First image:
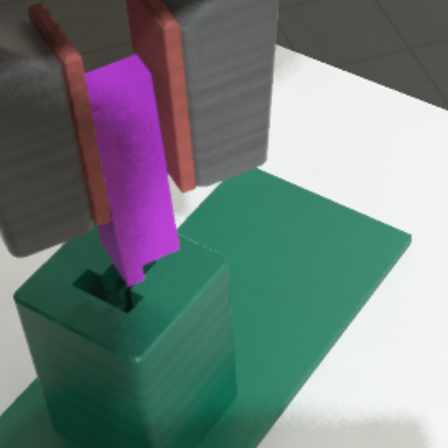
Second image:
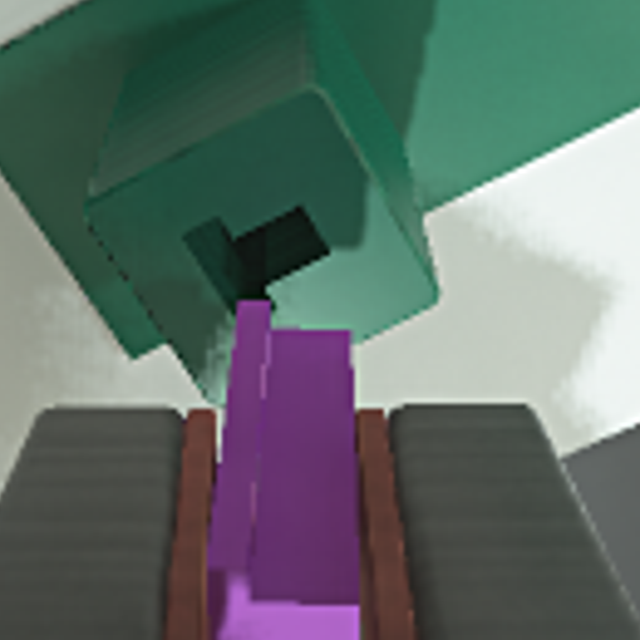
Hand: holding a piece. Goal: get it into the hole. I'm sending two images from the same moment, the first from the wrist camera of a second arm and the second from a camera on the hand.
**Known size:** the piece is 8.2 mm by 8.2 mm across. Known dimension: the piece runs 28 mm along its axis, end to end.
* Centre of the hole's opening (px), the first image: [121, 276]
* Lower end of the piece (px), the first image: [144, 252]
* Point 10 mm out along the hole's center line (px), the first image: [111, 223]
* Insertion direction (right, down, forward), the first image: [0.01, 0.63, 0.78]
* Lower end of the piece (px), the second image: [295, 350]
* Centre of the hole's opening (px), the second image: [263, 256]
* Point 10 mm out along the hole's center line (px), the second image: [262, 319]
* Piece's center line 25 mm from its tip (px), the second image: [285, 585]
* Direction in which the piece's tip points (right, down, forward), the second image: [0.06, -0.42, 0.90]
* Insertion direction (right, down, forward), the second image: [0.02, -0.40, 0.92]
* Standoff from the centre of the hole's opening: 7 mm
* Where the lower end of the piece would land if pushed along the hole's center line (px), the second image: [293, 302]
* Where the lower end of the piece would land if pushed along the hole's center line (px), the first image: [150, 290]

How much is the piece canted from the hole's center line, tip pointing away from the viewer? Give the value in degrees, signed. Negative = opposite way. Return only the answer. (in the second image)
-1.4

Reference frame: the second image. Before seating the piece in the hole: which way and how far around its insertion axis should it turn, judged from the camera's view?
counterclockwise 28.7°

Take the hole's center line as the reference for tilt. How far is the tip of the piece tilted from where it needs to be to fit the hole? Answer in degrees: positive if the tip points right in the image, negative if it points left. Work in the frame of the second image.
+2.3°

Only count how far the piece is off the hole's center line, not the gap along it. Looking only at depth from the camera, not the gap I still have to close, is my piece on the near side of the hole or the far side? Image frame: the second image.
It's on the far side.

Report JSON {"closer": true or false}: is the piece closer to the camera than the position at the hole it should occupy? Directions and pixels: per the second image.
{"closer": false}

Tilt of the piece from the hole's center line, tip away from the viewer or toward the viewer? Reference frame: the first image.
Away
